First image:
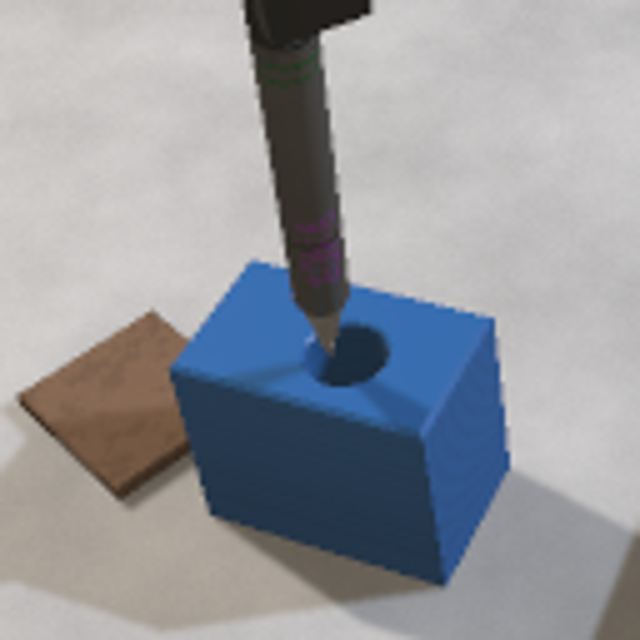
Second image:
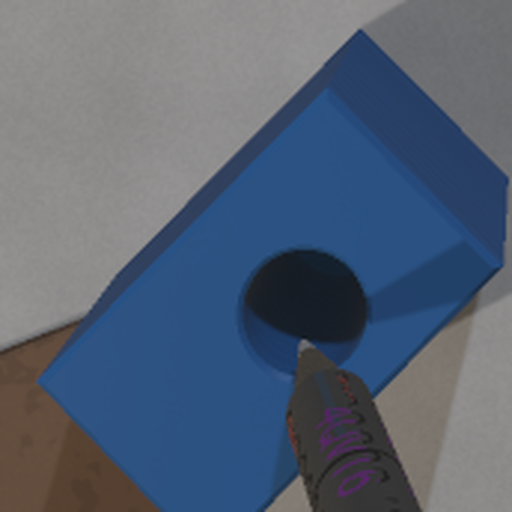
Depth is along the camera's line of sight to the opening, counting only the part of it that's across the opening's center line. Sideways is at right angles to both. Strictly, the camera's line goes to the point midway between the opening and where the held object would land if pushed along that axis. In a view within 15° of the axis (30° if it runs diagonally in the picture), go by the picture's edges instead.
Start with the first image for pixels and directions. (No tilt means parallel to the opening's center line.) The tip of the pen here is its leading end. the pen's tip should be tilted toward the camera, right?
yes

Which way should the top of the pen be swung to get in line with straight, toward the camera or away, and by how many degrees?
Away from the camera, 15°

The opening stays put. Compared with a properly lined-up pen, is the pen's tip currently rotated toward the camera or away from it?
The tip is rotated 15° away from the camera.

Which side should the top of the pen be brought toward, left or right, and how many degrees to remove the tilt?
Left, 2°

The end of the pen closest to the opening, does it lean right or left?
It leans left.

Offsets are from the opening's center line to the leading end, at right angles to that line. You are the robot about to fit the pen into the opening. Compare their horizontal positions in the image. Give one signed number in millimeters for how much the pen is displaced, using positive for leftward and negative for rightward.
+3.0 mm

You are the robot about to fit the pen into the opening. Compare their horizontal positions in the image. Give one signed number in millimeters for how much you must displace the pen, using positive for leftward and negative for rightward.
-3.0 mm

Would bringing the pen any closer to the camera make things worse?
Yes

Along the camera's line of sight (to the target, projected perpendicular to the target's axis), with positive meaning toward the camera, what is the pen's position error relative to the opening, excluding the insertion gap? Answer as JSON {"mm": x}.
{"mm": 0.7}
